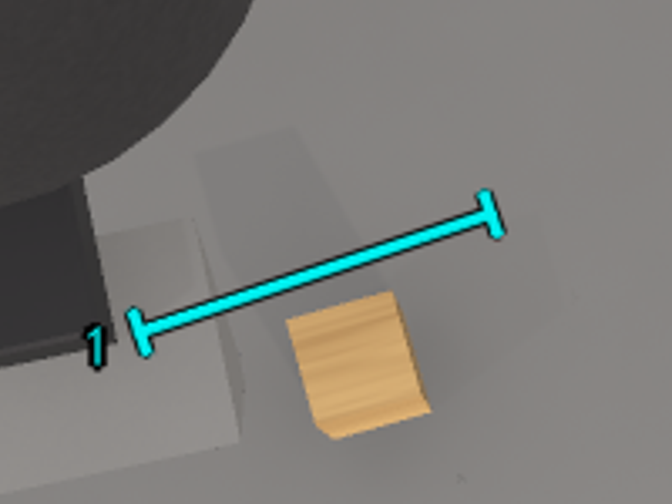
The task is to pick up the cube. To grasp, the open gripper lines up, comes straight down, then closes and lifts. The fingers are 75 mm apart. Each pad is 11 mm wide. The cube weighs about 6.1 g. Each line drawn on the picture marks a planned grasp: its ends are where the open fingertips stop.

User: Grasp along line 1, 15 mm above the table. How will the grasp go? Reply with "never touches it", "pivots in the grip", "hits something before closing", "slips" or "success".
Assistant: never touches it
